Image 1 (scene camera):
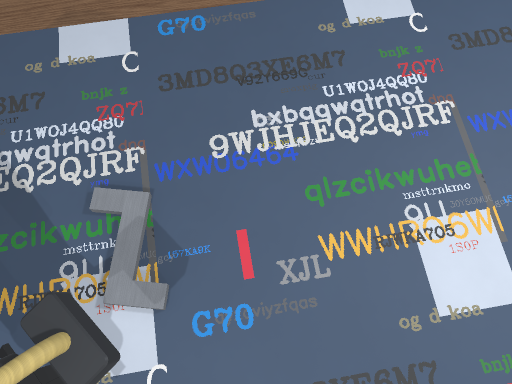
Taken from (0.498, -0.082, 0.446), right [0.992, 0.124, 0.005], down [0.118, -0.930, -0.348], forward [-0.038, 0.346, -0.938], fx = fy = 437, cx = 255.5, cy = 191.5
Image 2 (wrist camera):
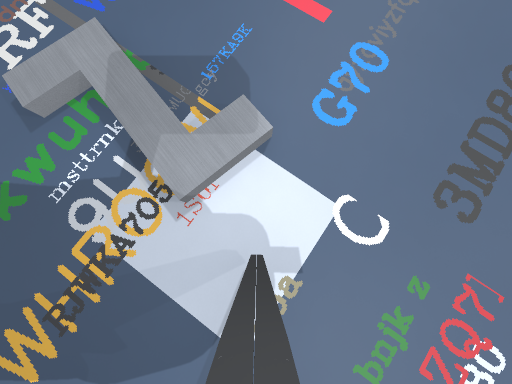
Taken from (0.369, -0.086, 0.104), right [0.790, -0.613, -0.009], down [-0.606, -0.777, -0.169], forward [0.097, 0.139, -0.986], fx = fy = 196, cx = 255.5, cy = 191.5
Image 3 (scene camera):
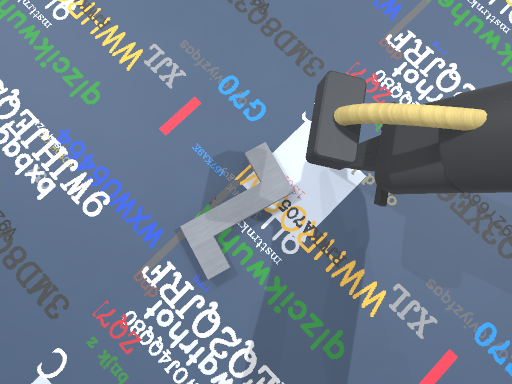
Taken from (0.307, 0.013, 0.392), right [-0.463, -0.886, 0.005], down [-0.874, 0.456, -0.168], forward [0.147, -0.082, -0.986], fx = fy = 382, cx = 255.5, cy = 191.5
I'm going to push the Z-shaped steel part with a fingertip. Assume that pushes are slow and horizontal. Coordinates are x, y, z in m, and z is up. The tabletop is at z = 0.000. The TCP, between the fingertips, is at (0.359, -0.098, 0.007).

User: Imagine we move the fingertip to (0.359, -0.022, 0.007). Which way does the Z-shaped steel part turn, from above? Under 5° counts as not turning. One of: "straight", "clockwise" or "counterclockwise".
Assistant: straight

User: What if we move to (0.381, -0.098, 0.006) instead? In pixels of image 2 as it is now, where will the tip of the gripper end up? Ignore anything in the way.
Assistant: (291, 230)
